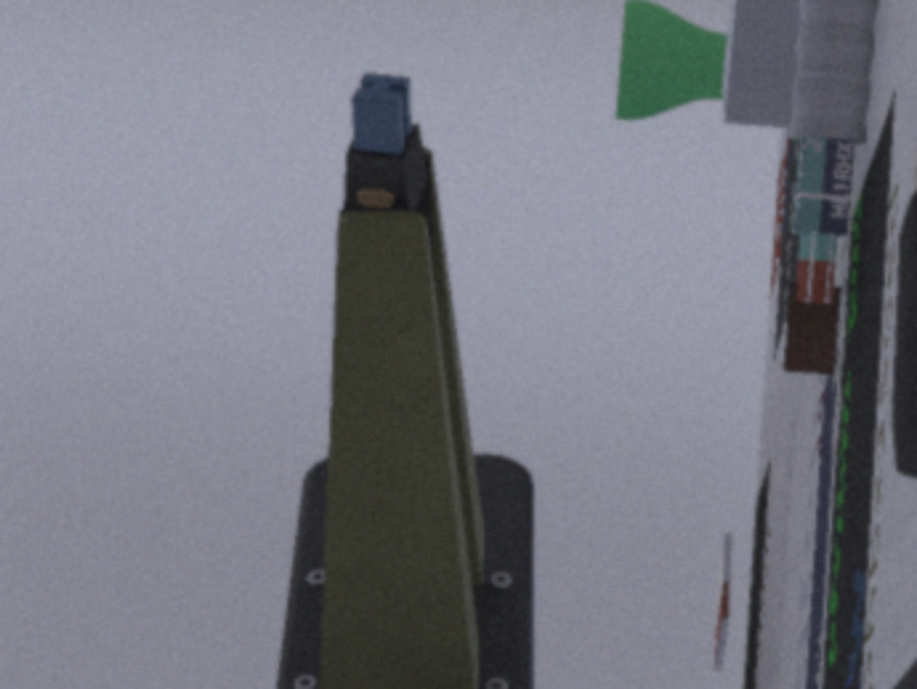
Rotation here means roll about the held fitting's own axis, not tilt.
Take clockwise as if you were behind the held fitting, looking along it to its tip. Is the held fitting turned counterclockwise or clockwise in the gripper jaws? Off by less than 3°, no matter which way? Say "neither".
counterclockwise

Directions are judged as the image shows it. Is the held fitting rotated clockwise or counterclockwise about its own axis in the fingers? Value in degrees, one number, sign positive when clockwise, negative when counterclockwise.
11

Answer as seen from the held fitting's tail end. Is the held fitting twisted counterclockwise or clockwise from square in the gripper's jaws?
counterclockwise
